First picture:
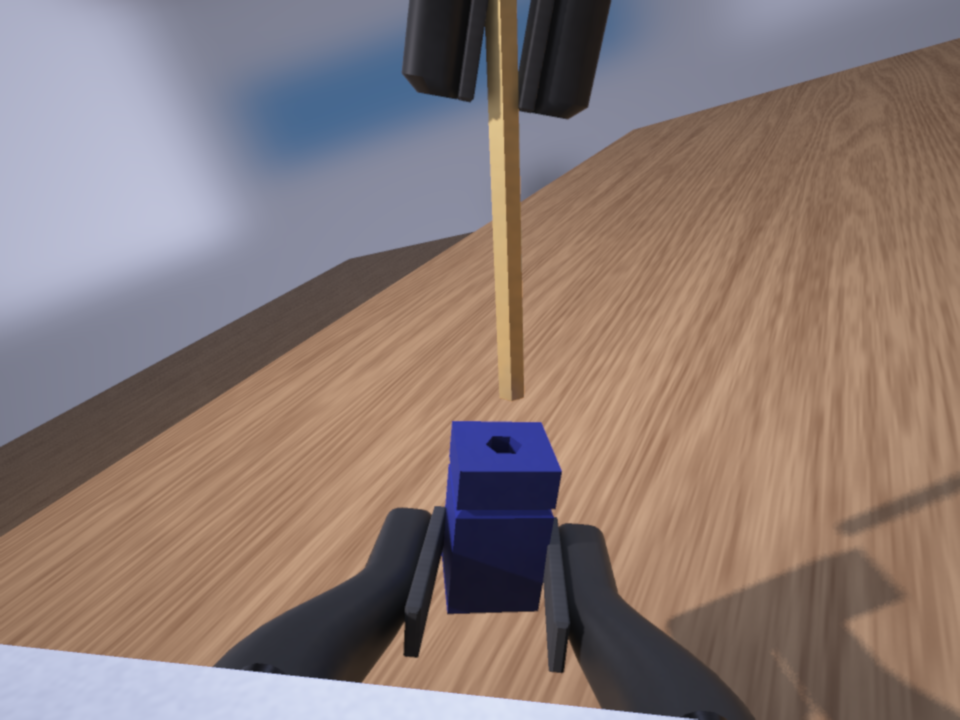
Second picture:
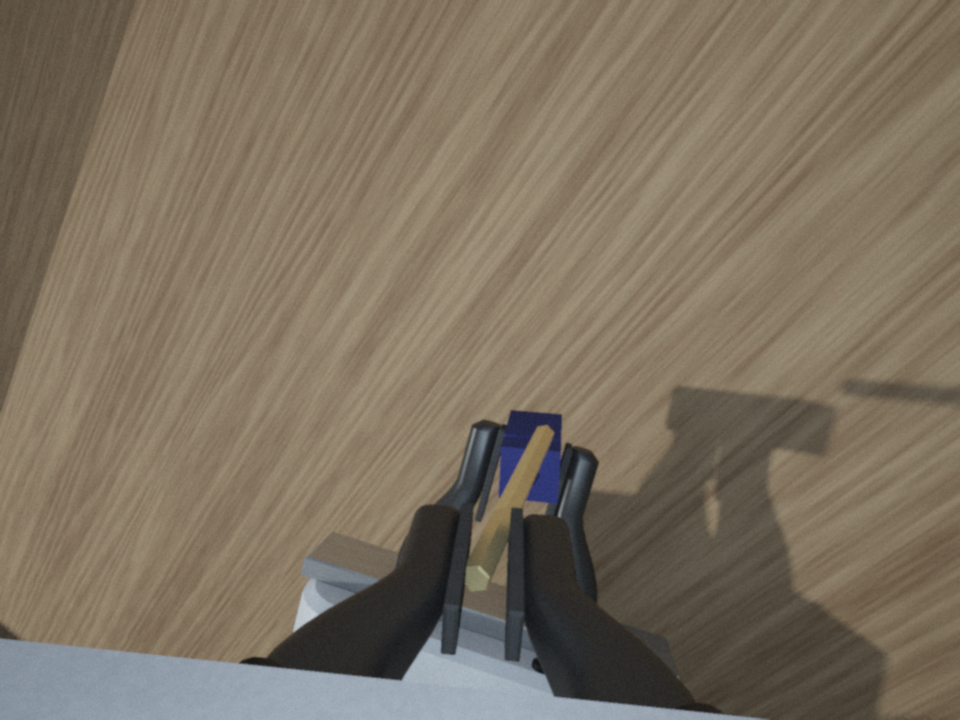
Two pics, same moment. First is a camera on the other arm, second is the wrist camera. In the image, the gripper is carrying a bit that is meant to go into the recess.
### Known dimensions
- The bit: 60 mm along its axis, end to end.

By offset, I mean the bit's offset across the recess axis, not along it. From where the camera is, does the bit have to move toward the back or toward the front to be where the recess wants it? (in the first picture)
front
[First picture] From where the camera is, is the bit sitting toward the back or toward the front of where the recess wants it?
back
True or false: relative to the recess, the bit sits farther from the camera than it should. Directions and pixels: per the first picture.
True
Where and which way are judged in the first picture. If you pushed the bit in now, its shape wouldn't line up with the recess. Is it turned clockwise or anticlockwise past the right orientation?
It's turned anticlockwise past it.
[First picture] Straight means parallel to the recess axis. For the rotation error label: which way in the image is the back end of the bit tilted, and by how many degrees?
Left, 8°
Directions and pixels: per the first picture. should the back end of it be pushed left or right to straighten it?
right
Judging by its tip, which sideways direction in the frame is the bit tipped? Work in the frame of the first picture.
Right
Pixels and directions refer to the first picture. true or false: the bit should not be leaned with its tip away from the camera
true
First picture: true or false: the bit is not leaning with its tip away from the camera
false
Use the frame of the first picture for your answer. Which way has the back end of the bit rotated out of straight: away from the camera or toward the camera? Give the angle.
Toward the camera, 2°
